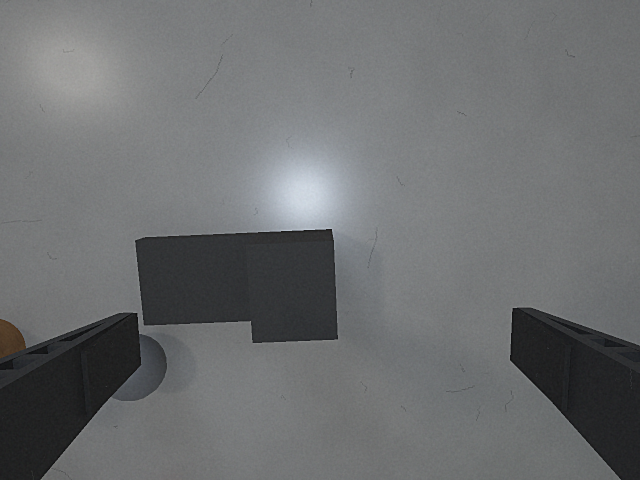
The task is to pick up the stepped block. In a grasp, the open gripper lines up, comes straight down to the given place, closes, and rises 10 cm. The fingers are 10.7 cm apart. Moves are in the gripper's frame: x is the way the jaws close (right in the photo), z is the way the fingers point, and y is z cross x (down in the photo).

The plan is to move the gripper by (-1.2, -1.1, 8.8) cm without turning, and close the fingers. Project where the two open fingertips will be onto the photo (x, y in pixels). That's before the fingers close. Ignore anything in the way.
(185, 250) and (409, 247)

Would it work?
Yes.

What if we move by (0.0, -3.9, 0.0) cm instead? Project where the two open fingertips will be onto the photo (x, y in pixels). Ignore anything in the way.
(129, 203) and (517, 197)

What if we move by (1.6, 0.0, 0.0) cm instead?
(196, 338) and (568, 333)

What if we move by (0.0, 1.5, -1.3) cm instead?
(124, 412) and (528, 407)

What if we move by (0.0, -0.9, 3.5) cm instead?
(176, 281) and (472, 276)

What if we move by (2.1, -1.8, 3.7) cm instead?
(235, 255) and (530, 251)

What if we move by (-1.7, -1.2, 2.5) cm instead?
(117, 278) and (433, 274)

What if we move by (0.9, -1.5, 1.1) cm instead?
(179, 278) and (527, 273)

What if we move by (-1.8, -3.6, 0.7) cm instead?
(78, 212) and (444, 206)
